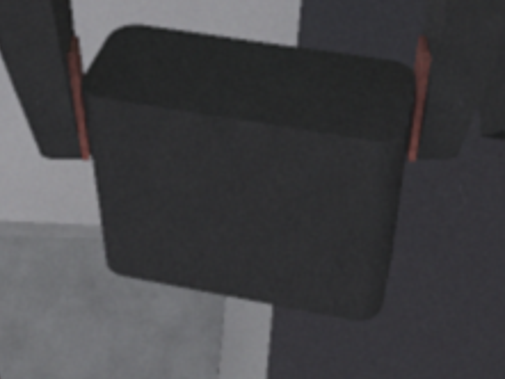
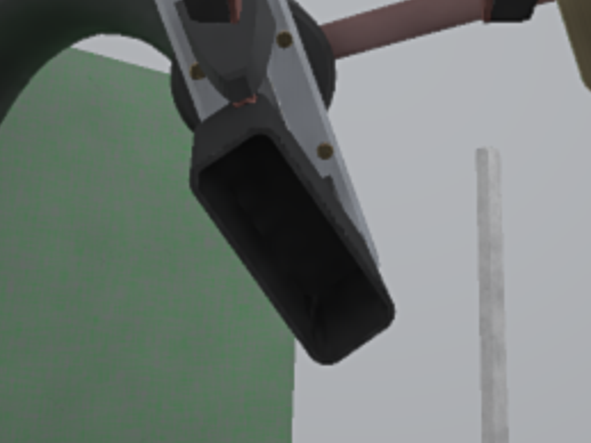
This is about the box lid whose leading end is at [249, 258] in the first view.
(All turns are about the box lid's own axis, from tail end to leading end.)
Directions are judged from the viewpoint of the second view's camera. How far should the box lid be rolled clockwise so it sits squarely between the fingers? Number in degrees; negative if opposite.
14

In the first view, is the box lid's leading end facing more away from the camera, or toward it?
away

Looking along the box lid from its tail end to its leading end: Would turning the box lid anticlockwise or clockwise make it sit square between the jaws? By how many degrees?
anticlockwise, 14°
